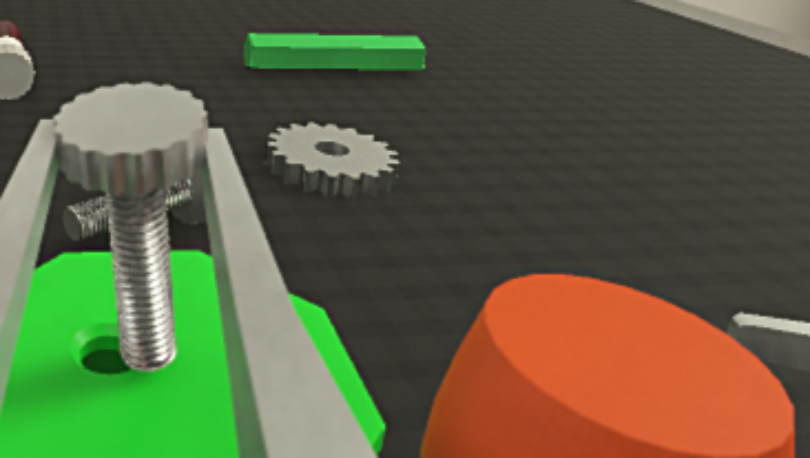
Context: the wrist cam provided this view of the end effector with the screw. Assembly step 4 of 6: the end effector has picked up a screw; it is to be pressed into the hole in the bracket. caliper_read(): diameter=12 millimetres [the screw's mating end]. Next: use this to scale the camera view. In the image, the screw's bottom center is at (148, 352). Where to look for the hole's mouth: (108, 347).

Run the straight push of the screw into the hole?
Not yet. Tilt the screw's top 7° right and 5° farther from the camera, pivoting on its bottom. Move the screw 8.7 mm left and 3.5 mm farther from the camera. Then guide it straight in.
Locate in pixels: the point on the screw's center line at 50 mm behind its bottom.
(132, 147)
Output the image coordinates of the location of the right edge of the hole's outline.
(137, 349)
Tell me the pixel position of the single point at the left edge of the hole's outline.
(79, 345)
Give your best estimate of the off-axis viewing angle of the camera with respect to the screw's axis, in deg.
46°
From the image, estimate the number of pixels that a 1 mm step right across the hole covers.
4.6
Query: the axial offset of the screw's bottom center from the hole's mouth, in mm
2.1 mm
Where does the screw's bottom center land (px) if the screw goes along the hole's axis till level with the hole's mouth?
(148, 360)
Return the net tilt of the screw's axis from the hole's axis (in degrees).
8°
